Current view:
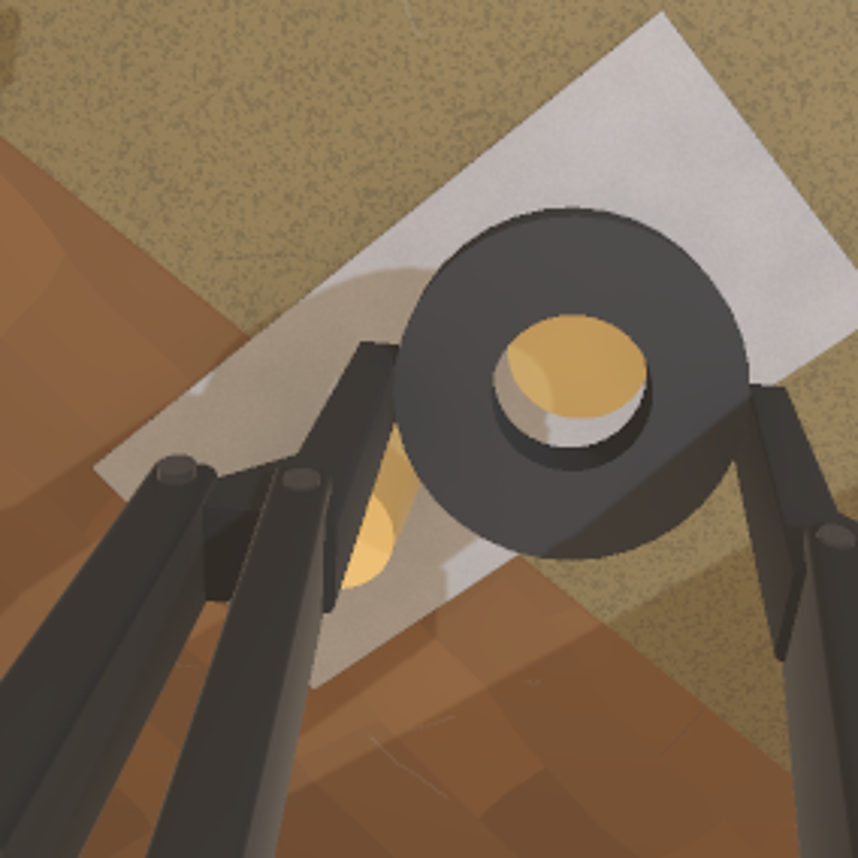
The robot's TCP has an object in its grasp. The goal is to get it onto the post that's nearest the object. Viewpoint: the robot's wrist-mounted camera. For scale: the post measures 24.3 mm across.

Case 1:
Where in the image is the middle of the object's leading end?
[570, 374]

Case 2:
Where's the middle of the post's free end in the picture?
[578, 354]

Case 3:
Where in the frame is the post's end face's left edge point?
[508, 339]

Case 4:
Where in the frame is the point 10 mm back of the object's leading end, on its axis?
[572, 391]

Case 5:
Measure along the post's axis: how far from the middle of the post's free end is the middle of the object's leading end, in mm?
7.2 mm

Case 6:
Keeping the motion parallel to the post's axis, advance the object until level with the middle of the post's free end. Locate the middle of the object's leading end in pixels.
[573, 357]

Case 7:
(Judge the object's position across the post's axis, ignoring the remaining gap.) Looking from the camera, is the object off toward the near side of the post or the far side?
Far side

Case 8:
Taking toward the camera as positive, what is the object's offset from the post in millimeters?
-0.9 mm

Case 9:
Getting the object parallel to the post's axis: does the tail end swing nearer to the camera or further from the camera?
Further

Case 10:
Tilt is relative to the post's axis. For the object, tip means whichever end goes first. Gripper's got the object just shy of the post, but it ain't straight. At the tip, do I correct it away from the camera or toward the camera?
Toward
